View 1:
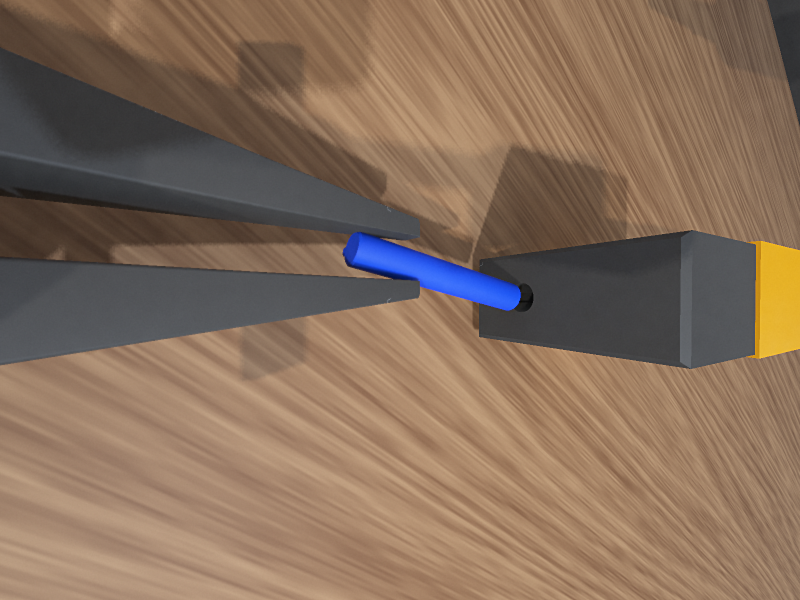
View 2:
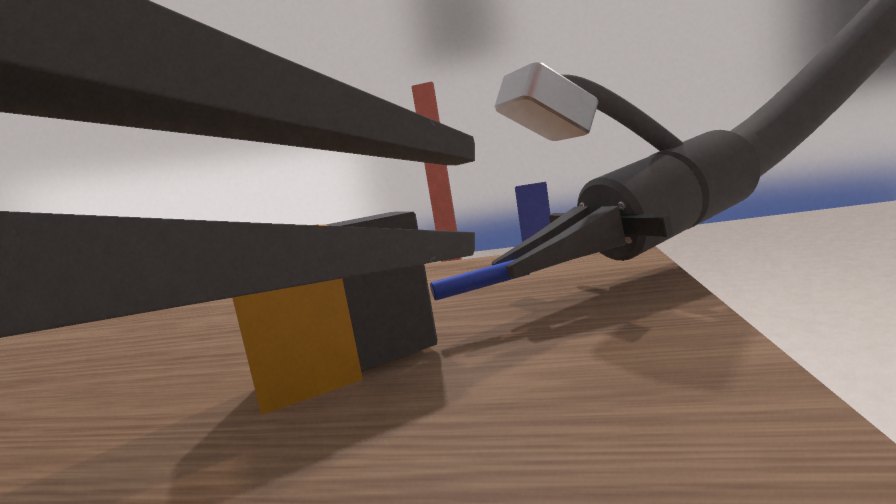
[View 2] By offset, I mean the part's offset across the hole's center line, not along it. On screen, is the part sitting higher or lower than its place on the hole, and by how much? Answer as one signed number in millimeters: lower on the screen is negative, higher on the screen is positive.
+2 mm
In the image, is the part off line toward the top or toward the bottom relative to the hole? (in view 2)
Toward the top
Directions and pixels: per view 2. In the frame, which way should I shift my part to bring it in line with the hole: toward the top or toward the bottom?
bottom
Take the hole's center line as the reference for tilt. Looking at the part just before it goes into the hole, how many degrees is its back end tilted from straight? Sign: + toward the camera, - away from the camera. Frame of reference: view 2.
+11.9°
